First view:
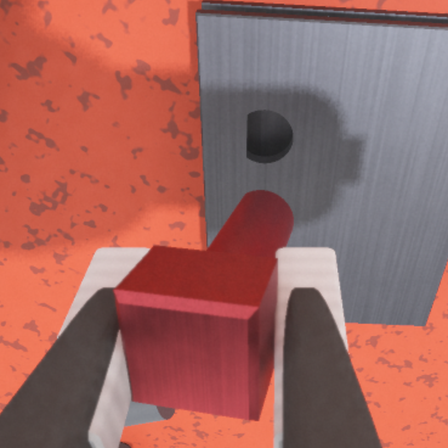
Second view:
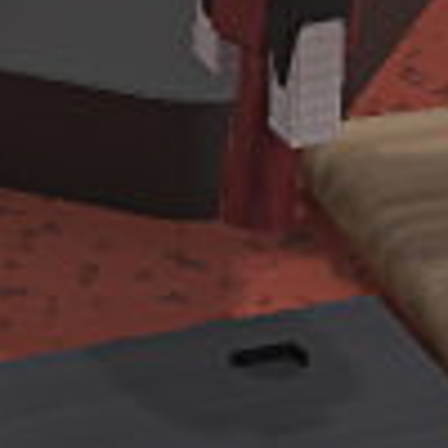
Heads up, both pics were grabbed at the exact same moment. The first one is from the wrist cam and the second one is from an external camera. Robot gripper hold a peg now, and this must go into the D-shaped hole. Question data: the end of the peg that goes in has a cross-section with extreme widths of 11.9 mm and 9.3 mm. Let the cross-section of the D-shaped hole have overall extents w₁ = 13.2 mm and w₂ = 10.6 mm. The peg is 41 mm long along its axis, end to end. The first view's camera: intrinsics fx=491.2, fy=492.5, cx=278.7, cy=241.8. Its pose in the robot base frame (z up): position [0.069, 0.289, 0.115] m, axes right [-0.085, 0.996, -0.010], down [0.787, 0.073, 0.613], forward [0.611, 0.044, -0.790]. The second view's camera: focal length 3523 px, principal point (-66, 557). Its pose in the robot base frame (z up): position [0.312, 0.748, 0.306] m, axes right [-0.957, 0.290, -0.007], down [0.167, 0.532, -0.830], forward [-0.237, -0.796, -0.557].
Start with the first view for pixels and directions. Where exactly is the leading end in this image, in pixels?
(262, 219)
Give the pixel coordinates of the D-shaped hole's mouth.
(264, 137)
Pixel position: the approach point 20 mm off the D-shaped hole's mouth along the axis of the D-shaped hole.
(260, 183)
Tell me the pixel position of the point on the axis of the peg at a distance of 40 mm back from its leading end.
(190, 356)
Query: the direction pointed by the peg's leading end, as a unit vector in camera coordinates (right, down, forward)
[0.18, -0.44, 0.88]
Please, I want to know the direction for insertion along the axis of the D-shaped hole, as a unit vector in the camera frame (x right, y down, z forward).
[0.01, -0.61, 0.79]
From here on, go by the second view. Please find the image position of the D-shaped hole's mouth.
(269, 358)
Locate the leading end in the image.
(255, 221)
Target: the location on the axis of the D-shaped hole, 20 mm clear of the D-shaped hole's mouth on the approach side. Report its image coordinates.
(274, 250)
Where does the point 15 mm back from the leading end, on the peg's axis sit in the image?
(268, 129)
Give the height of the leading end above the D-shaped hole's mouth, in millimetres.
26.4 mm
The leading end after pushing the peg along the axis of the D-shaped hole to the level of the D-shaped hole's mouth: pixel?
(248, 364)
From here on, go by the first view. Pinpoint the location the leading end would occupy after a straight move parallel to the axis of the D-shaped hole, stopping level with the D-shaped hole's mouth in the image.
(266, 153)
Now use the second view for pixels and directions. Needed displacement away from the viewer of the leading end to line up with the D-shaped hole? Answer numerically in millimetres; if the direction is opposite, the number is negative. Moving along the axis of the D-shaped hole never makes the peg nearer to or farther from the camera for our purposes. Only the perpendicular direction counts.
2.3
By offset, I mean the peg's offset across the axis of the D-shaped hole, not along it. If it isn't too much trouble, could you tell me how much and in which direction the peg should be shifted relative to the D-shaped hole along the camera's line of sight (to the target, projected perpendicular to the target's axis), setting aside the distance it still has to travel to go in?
2.3 mm away from the camera
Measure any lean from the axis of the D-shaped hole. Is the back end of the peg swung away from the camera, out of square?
Yes
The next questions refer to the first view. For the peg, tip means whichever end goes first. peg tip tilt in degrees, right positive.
11
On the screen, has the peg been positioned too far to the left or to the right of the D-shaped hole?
It has been positioned too far to the right.
